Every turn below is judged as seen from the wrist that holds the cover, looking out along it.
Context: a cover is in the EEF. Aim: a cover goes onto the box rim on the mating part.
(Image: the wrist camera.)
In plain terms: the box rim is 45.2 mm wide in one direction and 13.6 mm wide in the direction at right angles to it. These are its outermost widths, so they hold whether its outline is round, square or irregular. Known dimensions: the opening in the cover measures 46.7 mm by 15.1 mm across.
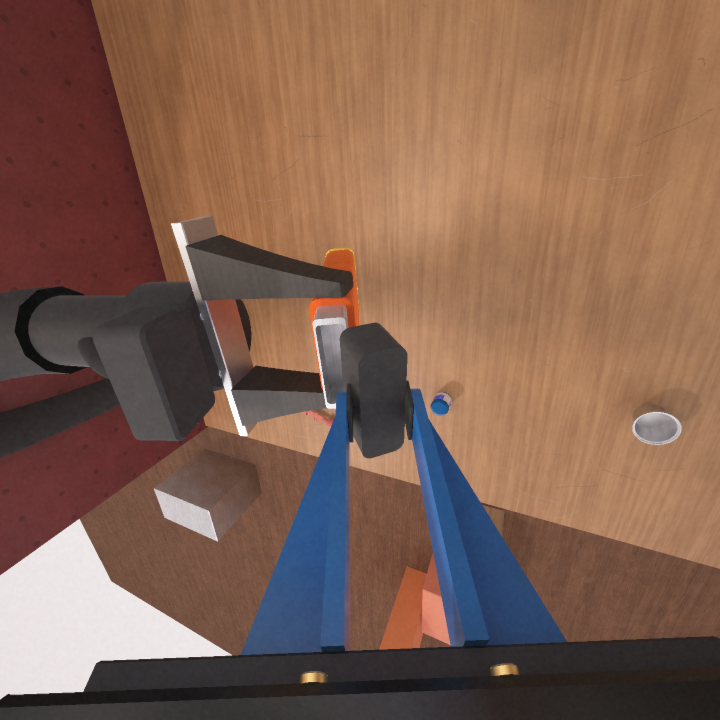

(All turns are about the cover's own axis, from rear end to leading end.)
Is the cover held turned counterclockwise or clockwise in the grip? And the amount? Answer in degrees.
Clockwise, 0.5°
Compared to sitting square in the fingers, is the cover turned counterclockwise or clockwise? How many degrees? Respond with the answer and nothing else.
Clockwise, 0.5°
